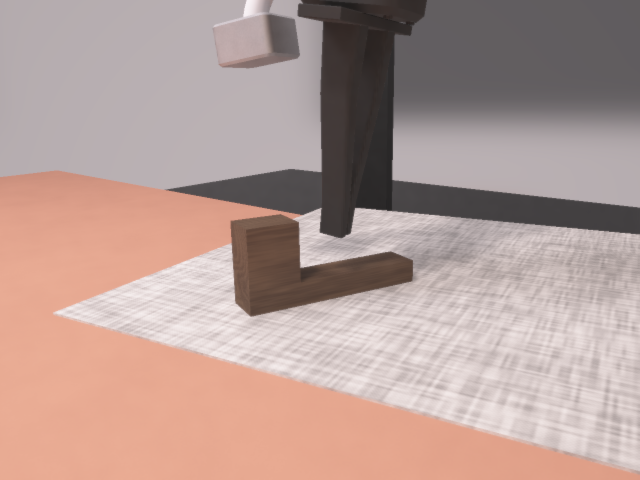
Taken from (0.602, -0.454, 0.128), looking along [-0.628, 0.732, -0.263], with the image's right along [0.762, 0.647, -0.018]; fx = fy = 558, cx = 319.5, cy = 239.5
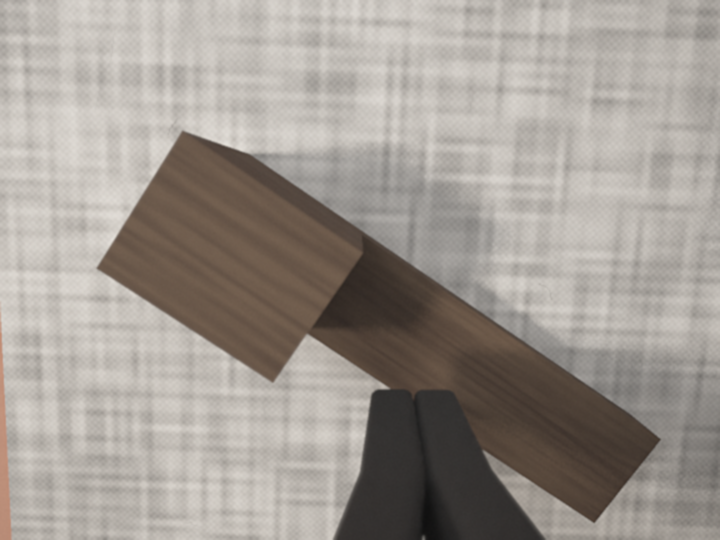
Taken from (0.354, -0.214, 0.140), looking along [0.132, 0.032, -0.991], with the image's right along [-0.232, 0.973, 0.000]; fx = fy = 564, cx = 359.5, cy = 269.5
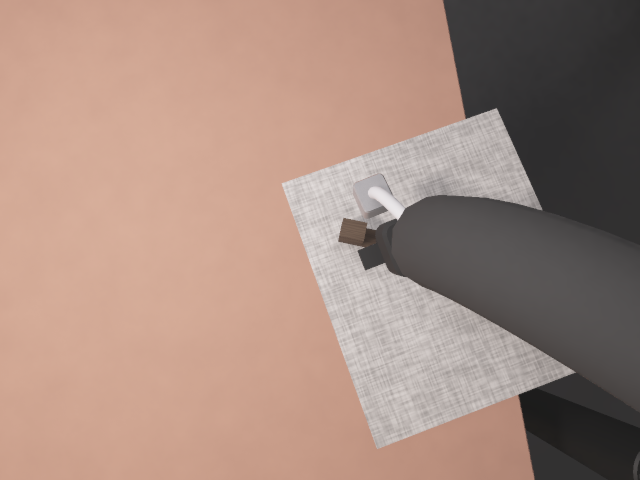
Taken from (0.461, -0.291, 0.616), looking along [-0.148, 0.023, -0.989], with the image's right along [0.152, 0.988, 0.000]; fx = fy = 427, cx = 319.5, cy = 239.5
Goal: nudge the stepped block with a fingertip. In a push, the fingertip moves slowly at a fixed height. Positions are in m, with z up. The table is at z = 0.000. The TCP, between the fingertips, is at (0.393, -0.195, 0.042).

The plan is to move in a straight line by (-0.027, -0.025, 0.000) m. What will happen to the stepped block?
It slides along with almost no turn.
